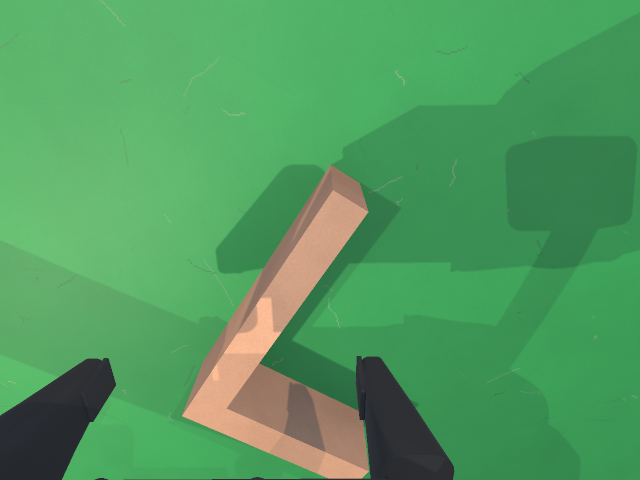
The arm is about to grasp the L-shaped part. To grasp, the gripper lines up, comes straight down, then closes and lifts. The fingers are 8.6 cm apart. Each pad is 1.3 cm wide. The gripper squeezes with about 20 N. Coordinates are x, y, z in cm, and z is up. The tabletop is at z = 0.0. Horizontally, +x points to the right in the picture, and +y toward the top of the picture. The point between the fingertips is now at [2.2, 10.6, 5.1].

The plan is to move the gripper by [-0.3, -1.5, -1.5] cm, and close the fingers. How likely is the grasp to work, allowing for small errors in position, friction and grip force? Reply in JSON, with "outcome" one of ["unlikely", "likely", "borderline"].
{"outcome": "borderline"}

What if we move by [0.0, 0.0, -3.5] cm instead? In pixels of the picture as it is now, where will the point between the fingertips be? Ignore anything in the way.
[249, 313]

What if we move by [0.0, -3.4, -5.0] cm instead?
[259, 352]

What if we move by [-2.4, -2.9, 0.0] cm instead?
[178, 429]

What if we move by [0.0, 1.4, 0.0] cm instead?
[230, 338]

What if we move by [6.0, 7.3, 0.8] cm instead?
[435, 172]

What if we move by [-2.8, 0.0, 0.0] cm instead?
[154, 370]
